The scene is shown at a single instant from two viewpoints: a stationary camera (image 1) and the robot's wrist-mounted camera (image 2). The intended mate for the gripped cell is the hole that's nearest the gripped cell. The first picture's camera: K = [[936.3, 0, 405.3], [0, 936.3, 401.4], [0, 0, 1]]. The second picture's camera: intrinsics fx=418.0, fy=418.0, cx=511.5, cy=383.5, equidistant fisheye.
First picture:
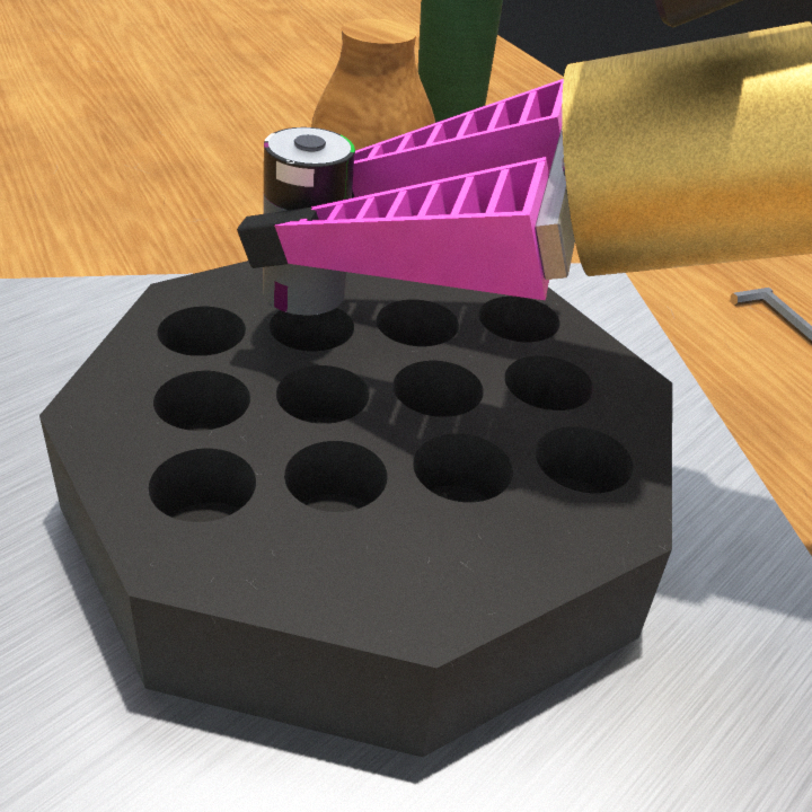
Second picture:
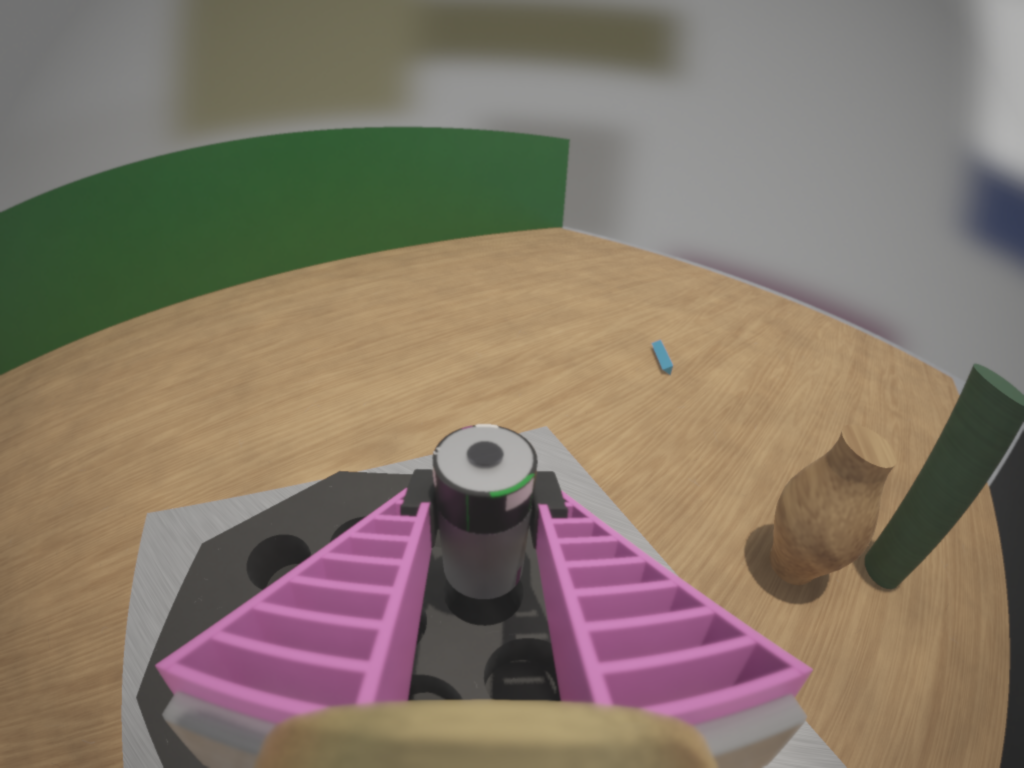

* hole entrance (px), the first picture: (311, 326)
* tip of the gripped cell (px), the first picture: (303, 293)
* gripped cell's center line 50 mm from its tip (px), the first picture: (309, 145)
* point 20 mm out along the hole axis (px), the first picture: (312, 273)
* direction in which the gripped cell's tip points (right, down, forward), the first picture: [-0.10, 0.77, 0.63]
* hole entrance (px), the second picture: (483, 591)
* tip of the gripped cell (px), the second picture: (483, 565)
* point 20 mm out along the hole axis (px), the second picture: (483, 559)
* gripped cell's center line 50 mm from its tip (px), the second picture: (485, 456)
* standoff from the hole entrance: 12.2 mm
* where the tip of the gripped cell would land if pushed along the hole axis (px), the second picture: (483, 584)
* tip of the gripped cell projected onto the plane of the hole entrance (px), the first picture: (303, 324)
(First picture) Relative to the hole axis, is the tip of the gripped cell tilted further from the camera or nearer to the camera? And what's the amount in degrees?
0°
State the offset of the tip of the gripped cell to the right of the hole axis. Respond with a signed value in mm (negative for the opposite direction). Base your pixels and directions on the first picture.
-2.7
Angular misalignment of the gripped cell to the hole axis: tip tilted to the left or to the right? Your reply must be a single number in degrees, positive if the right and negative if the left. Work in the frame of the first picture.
-2
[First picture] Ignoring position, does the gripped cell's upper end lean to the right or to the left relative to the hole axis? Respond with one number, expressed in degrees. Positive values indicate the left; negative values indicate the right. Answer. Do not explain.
-2
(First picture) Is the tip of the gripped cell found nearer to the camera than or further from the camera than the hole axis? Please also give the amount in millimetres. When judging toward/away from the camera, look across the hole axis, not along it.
further, 0.8 mm
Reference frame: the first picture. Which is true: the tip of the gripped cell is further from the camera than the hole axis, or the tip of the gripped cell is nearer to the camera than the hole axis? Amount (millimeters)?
further, 0.8 mm
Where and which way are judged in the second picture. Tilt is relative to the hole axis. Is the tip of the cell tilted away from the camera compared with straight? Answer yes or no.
yes
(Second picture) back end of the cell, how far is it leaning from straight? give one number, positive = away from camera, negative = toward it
-2°
